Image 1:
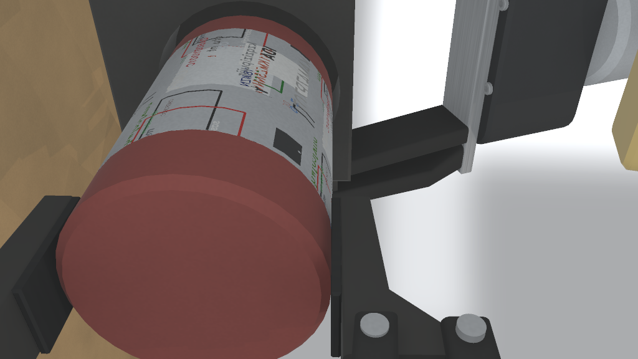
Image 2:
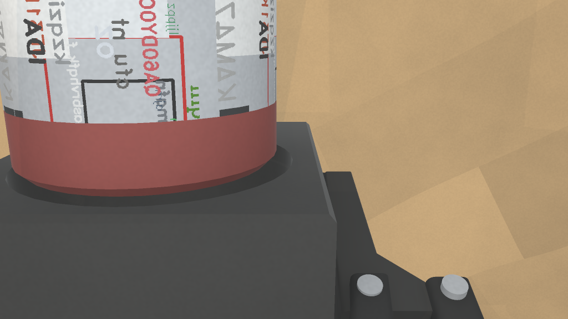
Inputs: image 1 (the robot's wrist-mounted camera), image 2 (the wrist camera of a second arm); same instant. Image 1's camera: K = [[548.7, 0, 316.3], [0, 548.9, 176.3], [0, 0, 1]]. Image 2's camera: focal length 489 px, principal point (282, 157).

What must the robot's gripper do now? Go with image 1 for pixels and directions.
It's lined up and straight, so slide it straight in.
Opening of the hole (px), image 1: (249, 92)
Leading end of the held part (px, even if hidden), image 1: (249, 95)
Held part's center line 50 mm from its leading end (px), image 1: (224, 182)
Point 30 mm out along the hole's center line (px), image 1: (236, 138)
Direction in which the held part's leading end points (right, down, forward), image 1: [0.03, -0.57, 0.82]
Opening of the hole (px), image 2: (158, 159)
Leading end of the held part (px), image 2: (152, 158)
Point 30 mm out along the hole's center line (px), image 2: (149, 20)
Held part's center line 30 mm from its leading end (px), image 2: (143, 19)
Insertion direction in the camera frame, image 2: [0.00, 0.97, 0.26]
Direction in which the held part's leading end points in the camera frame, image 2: [0.00, 0.97, 0.26]
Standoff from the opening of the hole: 0.2 mm
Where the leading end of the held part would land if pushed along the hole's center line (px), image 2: (153, 159)
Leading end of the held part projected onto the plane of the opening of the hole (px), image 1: (249, 95)
